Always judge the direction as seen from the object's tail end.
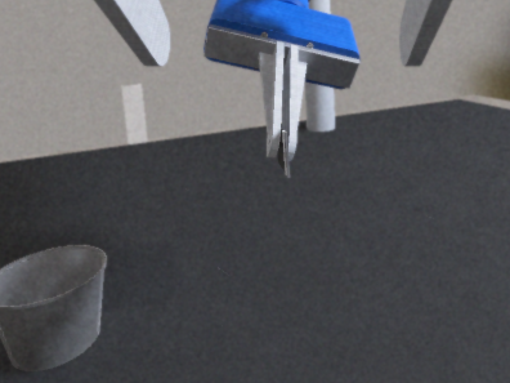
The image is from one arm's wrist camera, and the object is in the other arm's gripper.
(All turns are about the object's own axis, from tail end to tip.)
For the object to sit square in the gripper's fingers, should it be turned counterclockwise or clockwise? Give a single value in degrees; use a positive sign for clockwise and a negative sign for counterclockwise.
-16.2
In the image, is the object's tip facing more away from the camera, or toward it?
Toward
